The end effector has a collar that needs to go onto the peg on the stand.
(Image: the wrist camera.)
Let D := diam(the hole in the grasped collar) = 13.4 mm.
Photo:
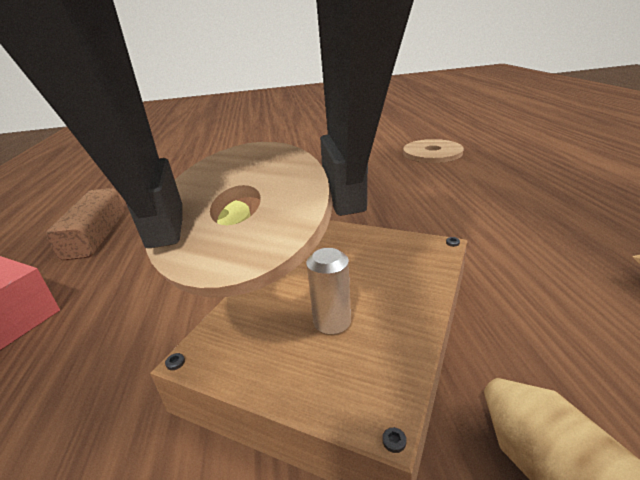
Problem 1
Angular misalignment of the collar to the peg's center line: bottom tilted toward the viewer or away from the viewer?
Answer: away
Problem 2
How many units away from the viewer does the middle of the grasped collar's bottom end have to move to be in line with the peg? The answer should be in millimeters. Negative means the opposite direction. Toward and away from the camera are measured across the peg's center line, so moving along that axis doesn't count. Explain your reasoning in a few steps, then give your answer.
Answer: Bottom at (241, 216), peg at (326, 255)
Gap along the axis ≈ 18.6 mm
Pushed straight on, it lands at (253, 274)
Its miss has a component of 8.3 px toward the viewer
Scale that way ≈ 1.92 px/mm
Offset = 8.3 / 1.92 = 4.3 mm
Answer: 4.3
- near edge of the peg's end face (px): (329, 263)
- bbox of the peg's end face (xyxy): [312, 247, 341, 263]
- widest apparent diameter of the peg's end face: 29 px
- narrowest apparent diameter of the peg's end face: 16 px
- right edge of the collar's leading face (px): (330, 191)
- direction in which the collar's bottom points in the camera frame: [0.21, 0.60, 0.77]
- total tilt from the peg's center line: 22°
